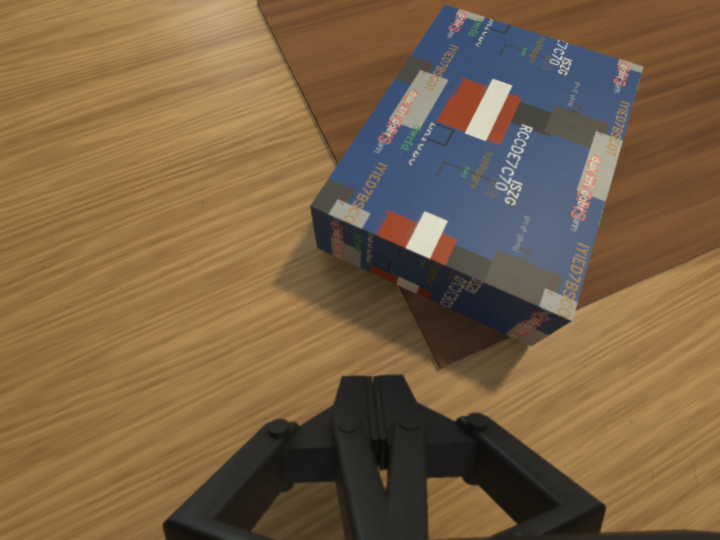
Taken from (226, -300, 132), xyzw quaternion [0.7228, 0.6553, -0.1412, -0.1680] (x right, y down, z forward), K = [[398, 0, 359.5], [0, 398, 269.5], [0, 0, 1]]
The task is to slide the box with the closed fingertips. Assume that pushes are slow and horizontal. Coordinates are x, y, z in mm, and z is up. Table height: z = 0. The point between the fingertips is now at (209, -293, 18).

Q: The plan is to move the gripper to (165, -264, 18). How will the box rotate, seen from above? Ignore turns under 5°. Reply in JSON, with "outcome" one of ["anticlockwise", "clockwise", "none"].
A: {"outcome": "none"}

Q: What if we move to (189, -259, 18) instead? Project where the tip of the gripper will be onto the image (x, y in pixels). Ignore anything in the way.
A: (475, 308)

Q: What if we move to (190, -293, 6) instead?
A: (364, 335)

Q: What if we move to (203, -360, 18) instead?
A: (127, 392)
